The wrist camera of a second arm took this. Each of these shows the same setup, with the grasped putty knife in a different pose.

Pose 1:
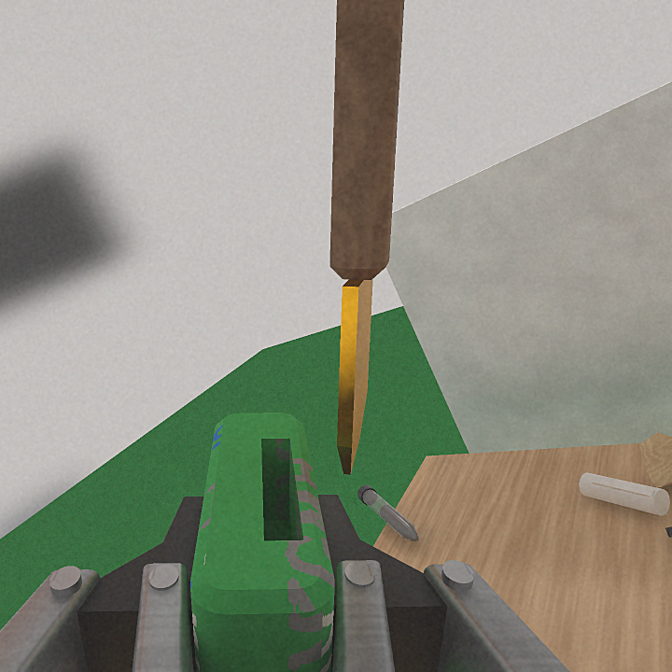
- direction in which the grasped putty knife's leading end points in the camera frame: [0.01, 0.97, 0.25]

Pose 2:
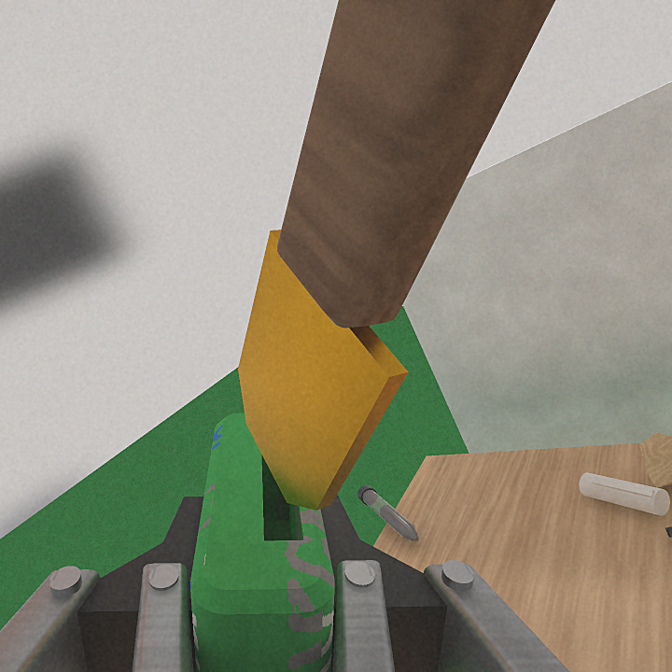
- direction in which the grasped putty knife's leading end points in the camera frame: [-0.19, 0.73, 0.66]

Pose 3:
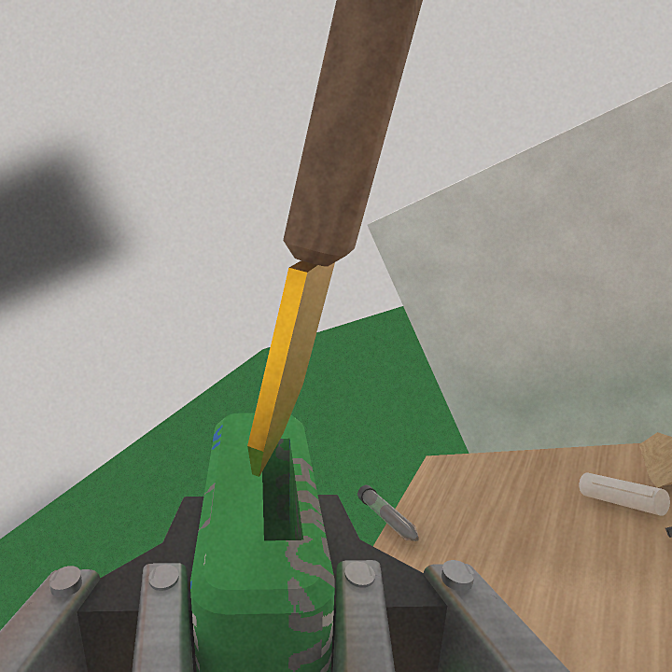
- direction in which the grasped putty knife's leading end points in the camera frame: [-0.20, 0.92, 0.33]

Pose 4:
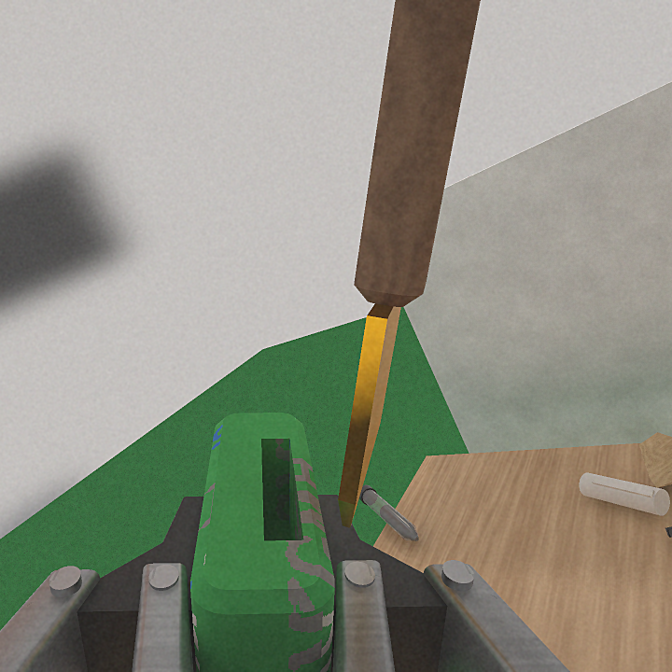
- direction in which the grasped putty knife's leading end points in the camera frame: [-0.08, 0.95, 0.31]

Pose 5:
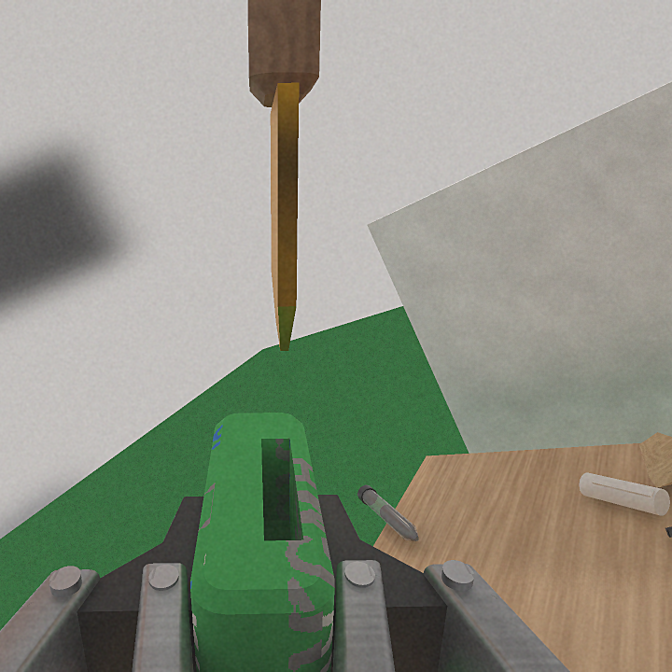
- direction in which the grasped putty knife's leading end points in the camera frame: [0.01, 0.95, 0.31]

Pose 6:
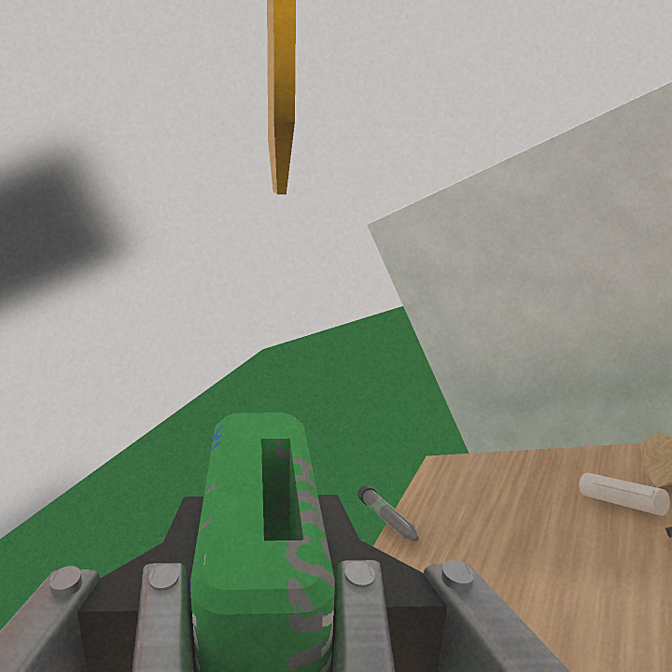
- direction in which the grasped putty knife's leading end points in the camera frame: [0.01, 0.95, 0.31]
